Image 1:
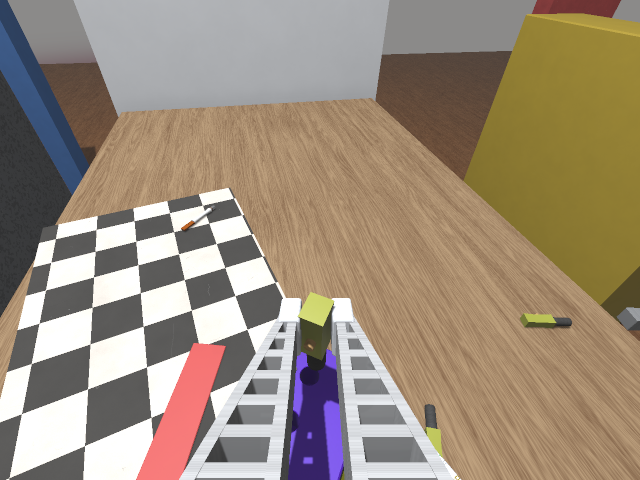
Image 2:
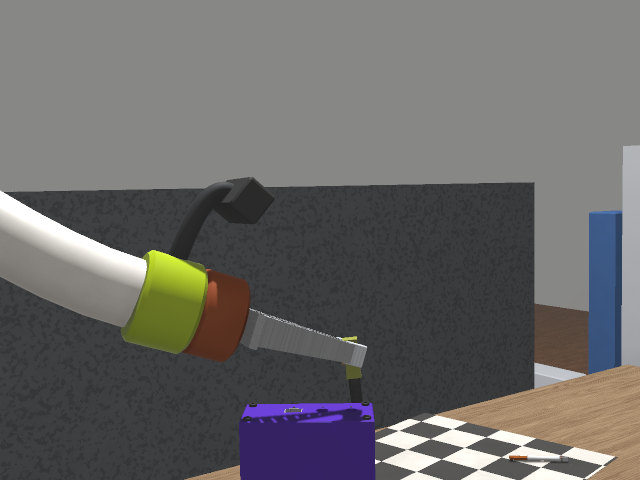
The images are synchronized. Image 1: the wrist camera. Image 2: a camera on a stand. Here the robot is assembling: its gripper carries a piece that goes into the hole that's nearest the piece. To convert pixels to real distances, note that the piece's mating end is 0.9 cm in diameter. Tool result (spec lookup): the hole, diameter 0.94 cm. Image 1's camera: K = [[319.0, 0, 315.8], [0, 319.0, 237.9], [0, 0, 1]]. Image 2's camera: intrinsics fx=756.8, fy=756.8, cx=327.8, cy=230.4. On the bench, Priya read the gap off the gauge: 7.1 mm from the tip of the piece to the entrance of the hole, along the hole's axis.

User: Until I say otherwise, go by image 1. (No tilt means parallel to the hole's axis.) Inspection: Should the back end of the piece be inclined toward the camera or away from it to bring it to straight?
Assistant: The back end should be inclined 6° away from the camera.
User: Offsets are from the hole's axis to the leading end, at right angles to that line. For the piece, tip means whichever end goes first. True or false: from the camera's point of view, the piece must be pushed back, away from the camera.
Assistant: False
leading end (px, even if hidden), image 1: (316, 361)
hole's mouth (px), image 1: (309, 375)
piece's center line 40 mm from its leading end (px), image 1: (316, 320)
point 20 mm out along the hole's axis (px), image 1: (309, 354)
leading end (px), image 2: (356, 401)
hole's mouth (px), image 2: (351, 409)
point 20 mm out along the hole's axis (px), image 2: (350, 384)
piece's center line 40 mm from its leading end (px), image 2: (350, 350)
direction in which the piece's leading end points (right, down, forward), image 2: [0.12, 0.99, 0.08]
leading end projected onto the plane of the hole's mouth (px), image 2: (357, 410)
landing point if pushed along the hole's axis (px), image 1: (316, 368)
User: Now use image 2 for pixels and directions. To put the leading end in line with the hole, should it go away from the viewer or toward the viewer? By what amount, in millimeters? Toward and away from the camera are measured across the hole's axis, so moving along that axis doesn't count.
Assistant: away, 1.5 mm
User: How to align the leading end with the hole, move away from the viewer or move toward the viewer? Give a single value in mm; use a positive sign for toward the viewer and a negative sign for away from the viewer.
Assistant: -1.5
